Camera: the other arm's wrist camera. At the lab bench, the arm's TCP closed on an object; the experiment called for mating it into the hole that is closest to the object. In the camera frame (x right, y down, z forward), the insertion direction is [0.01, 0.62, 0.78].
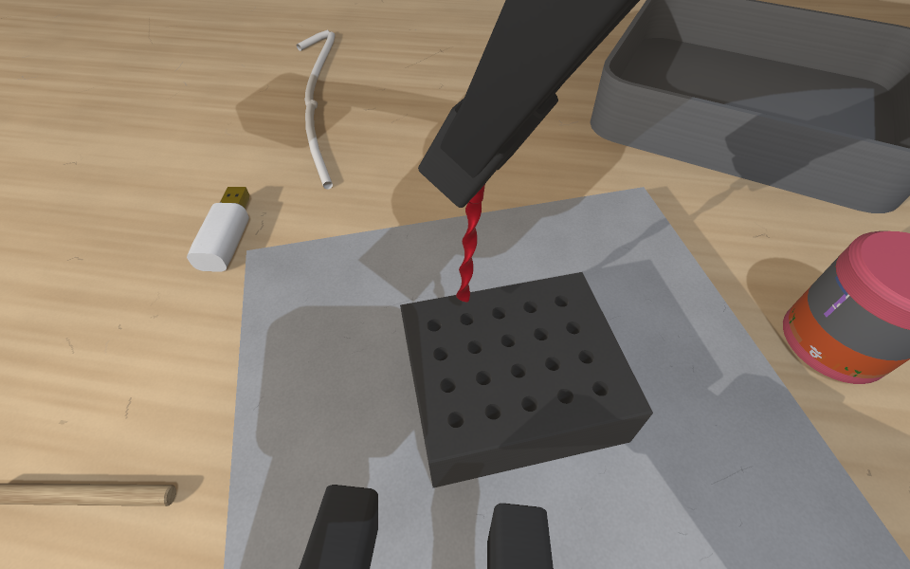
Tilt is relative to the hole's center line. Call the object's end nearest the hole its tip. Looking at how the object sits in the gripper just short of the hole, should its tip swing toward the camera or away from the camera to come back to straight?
Its tip should swing 7° away from the camera.
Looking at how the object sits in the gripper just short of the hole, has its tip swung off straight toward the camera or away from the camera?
Its tip has swung 7° toward the camera.
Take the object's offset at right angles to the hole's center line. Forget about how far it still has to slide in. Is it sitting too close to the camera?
No
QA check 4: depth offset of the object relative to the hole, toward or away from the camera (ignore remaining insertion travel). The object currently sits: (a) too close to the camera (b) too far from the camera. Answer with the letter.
b
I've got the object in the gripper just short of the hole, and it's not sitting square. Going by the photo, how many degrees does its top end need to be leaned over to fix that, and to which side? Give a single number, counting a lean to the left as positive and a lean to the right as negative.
5°
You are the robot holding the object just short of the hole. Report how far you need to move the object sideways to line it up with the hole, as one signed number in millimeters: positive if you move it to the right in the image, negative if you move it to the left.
+1.2 mm
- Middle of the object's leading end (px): (462, 298)
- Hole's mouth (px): (466, 319)
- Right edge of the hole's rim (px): (474, 319)
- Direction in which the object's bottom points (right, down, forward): [-0.07, 0.71, 0.70]
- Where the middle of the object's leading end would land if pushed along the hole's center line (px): (462, 316)
